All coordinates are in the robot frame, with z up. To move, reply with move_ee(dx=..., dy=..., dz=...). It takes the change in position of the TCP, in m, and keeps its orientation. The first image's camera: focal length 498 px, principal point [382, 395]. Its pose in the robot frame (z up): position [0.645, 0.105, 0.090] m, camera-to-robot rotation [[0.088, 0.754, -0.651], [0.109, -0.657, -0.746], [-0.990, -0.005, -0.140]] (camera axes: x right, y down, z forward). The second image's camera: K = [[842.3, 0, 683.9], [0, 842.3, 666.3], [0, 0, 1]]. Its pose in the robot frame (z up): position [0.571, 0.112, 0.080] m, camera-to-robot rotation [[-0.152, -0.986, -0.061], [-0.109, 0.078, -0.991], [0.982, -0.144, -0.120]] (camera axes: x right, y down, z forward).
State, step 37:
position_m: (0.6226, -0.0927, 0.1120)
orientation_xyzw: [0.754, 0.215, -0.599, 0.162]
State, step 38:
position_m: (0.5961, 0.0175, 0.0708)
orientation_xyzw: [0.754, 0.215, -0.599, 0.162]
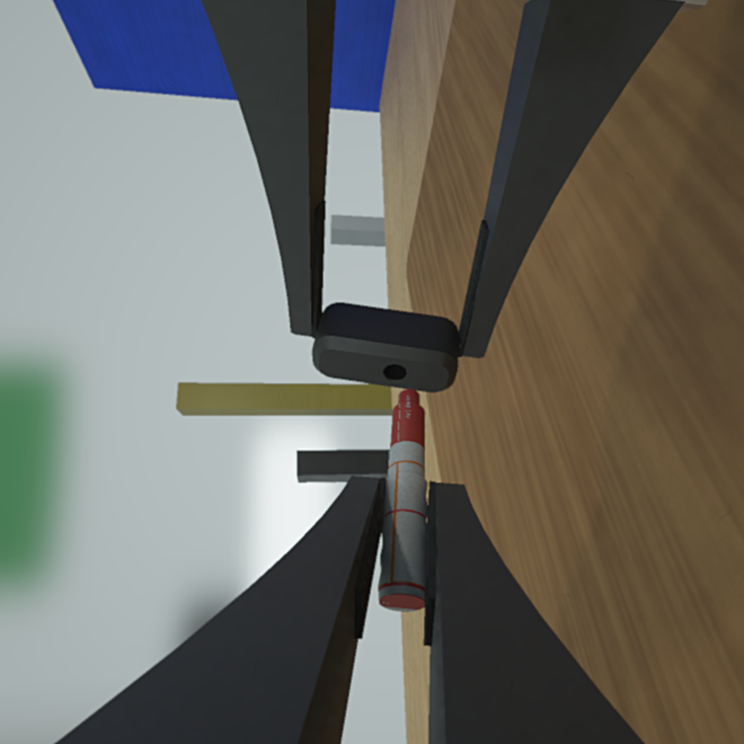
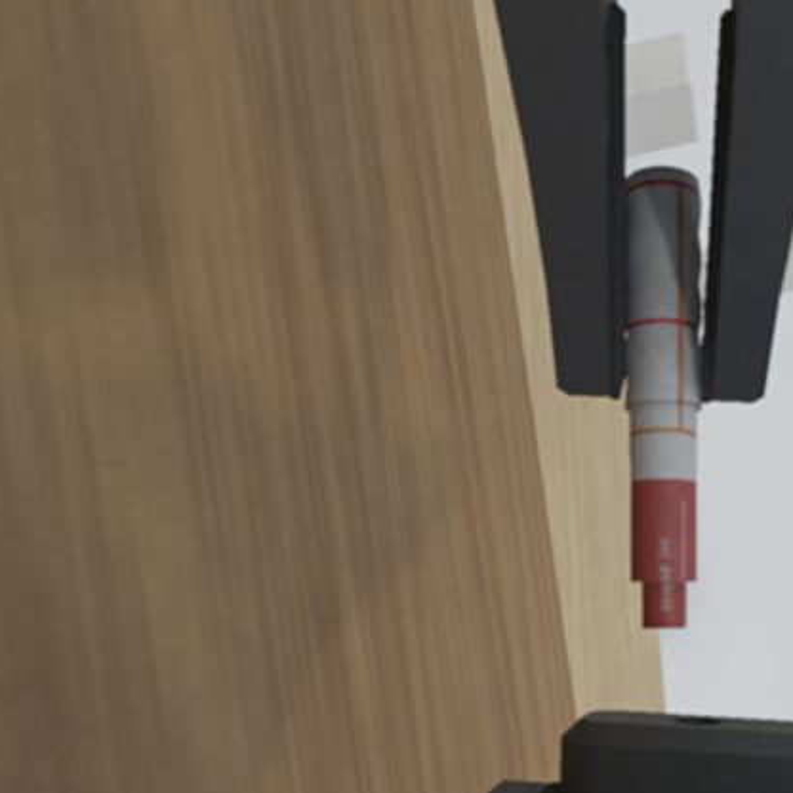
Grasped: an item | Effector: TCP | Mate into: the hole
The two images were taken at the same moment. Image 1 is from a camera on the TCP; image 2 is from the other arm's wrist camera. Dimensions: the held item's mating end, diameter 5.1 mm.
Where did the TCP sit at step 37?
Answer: (0.6226, -0.0927, 0.1120)
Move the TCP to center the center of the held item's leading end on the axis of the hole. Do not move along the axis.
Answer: move_ee(dx=-0.0007, dy=-0.0042, dz=0.0037)
